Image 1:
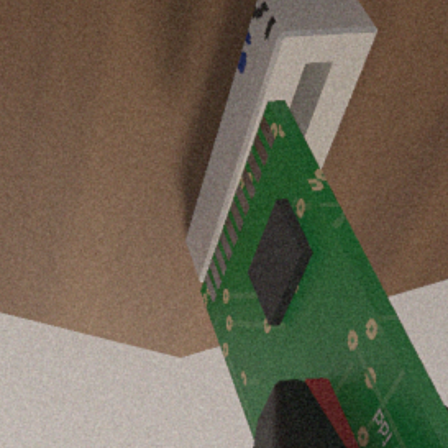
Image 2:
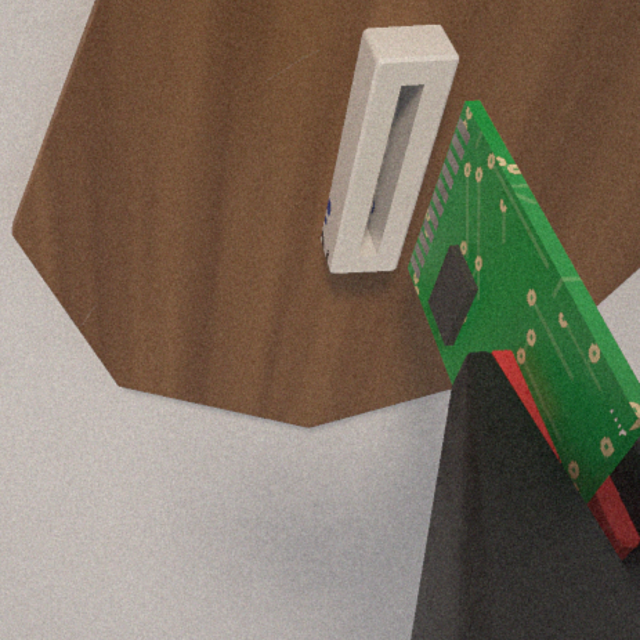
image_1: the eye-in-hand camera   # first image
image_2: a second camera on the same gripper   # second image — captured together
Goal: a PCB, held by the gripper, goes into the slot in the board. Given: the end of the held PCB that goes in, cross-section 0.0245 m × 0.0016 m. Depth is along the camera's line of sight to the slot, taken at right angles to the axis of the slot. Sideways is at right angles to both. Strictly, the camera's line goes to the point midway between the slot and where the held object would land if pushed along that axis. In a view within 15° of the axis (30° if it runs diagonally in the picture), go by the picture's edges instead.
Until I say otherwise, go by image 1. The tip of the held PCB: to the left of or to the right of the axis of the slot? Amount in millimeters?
Left, 4.7 mm

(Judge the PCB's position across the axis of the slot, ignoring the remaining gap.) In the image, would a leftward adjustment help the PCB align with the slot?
No

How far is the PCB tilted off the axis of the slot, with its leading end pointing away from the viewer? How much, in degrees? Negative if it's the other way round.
0.2

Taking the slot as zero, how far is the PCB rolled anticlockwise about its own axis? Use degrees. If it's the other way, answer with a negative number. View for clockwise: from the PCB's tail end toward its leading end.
-1.2

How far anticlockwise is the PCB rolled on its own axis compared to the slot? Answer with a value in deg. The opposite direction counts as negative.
-1.2
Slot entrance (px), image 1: (279, 171)
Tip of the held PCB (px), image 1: (238, 203)
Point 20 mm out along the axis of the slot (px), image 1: (344, 309)
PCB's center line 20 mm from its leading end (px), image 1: (299, 346)
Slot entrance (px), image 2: (388, 178)
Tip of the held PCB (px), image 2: (439, 190)
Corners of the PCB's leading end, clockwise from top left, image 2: (464, 99), (479, 99), (419, 266), (407, 266)
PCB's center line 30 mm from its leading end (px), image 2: (527, 382)
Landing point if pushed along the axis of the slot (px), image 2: (431, 171)
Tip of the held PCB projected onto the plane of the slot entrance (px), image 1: (228, 179)

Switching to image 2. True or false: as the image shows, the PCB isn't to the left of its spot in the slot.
True

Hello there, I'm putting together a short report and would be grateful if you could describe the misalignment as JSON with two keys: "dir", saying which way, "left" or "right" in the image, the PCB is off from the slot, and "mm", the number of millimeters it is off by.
{"dir": "right", "mm": 4.8}
